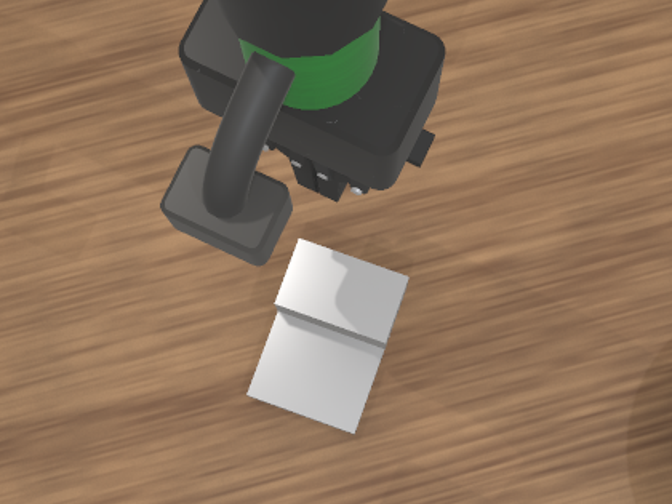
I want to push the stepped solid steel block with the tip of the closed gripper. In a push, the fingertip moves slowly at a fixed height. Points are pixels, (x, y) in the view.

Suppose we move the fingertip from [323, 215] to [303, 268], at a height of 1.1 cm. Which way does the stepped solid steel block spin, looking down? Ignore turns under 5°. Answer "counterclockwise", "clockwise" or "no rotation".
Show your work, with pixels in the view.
In the view, it goes mostly down.
The center of mass is at [335, 317].
The push's line passes left of the center of mass.
Pushing down, left of the center of mass, turns it counterclockwise.
Answer: counterclockwise
